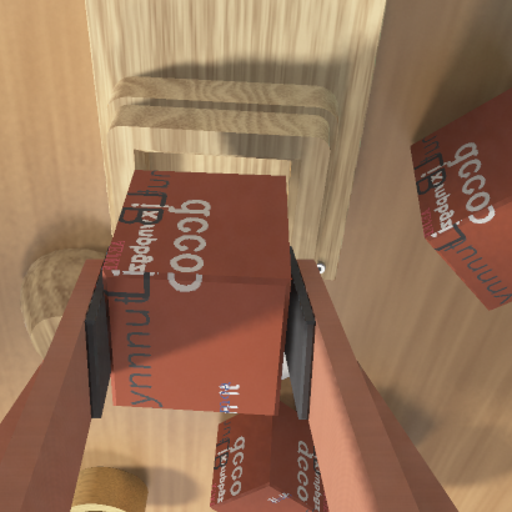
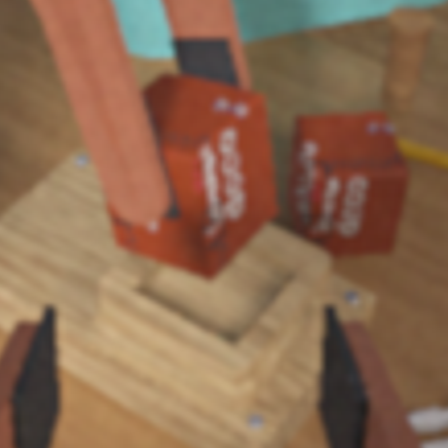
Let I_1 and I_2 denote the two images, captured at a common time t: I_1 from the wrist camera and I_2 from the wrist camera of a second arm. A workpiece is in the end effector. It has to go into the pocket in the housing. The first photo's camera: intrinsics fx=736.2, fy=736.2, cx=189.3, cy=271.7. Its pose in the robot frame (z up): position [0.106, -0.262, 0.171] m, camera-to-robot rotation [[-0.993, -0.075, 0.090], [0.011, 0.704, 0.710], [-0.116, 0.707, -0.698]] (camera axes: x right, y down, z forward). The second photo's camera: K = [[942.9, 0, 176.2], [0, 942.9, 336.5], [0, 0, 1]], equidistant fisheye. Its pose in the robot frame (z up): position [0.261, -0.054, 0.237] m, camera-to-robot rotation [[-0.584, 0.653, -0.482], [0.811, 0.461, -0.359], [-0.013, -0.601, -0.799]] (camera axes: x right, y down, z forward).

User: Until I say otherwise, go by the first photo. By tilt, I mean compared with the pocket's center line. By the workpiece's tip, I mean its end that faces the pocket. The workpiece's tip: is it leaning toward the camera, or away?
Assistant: away

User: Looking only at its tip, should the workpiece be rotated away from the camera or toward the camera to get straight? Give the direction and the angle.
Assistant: Toward the camera, 11°

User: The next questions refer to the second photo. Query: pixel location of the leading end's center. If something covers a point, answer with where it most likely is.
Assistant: [197, 232]

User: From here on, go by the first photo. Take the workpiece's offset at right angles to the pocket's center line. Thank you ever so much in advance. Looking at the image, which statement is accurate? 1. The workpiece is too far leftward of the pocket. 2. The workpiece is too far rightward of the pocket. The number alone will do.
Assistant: 1

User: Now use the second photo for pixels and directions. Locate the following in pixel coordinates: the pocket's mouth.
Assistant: [216, 272]

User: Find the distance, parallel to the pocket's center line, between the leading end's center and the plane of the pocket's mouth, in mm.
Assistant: 13 mm

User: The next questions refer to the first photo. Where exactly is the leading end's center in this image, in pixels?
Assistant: [208, 235]

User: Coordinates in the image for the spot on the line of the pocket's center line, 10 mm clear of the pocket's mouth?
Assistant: [211, 246]

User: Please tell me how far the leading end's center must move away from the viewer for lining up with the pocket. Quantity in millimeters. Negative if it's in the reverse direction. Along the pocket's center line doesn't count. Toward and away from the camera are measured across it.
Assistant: 6

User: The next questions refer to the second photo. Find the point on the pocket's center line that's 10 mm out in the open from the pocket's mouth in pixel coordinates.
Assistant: [216, 248]

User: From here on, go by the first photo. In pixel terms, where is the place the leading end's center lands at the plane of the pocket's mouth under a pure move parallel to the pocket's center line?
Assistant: [214, 197]

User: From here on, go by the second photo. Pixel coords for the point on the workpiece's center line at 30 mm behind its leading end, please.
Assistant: [181, 139]

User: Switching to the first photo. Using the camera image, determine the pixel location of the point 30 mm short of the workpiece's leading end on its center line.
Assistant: [198, 319]

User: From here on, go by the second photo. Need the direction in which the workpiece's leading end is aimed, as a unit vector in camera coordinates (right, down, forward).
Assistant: [0.15, 0.70, 0.70]

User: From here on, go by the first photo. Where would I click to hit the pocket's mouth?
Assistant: [215, 217]

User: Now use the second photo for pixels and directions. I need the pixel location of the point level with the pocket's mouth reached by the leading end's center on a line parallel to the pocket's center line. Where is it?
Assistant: [197, 264]

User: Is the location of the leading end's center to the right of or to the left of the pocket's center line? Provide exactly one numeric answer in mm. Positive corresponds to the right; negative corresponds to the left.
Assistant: -5

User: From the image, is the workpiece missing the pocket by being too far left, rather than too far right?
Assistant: Yes
